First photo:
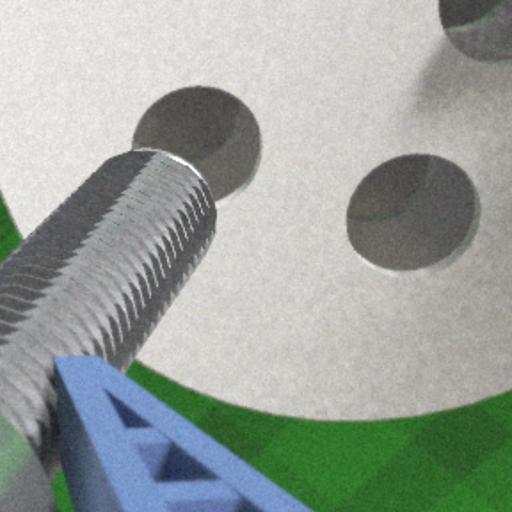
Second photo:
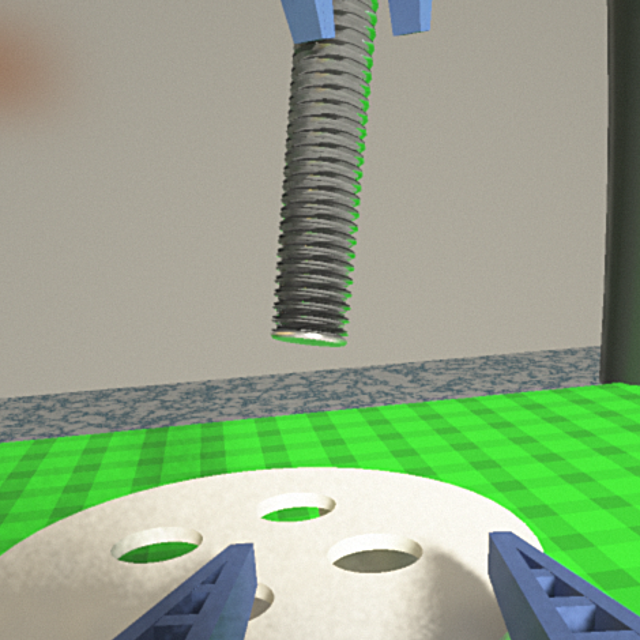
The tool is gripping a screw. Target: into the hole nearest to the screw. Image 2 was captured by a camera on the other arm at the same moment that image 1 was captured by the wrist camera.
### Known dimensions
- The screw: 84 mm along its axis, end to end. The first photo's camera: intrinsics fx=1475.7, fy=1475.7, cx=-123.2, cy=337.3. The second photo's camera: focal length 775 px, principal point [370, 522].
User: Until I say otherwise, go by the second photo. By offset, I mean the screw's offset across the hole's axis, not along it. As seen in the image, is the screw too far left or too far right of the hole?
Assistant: Too far right
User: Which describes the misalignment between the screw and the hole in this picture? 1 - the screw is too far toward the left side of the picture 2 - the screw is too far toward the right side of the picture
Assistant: 2
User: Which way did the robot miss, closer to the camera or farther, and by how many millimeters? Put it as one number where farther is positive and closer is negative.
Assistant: +5.1 mm
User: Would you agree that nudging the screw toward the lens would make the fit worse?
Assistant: No
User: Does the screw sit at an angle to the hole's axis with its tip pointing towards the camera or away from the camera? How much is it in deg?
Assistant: 14.0° towards
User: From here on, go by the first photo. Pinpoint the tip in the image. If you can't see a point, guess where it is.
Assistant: [149, 213]
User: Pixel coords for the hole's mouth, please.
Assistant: [196, 150]
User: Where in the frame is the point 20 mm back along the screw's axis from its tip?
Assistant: [99, 272]
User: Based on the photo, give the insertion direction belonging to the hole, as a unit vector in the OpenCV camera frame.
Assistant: [0.13, -0.35, 0.93]
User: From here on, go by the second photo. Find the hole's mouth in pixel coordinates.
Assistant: [295, 506]
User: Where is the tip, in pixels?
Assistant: [308, 342]
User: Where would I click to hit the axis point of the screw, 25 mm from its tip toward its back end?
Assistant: [319, 212]
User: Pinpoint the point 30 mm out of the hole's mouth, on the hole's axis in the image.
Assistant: [282, 363]
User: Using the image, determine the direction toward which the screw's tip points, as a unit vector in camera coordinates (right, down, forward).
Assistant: [-0.10, 0.99, 0.13]
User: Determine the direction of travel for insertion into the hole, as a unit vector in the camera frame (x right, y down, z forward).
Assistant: [0.05, 0.92, 0.38]
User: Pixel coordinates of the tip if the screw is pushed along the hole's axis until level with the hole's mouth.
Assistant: [320, 496]
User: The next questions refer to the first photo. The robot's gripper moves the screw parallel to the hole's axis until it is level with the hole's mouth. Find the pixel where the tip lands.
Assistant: [138, 146]
